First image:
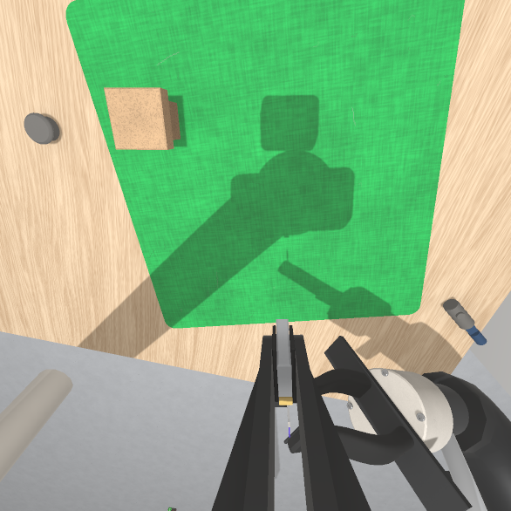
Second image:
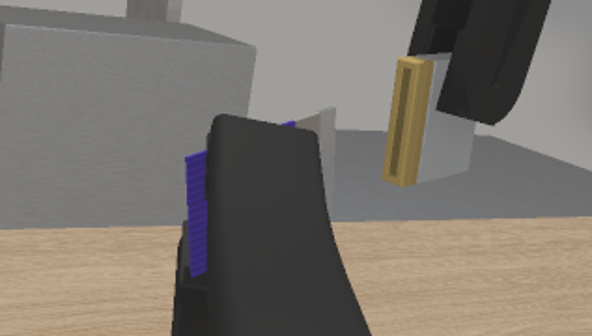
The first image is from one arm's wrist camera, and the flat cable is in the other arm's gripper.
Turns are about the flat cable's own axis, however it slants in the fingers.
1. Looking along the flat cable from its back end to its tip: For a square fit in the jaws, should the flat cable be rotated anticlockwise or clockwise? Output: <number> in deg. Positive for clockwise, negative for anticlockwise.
22.1
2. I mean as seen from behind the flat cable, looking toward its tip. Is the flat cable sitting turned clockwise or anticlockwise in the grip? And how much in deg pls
Anticlockwise, 22.1°
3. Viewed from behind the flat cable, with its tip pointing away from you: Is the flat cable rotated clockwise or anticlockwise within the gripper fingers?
Anticlockwise
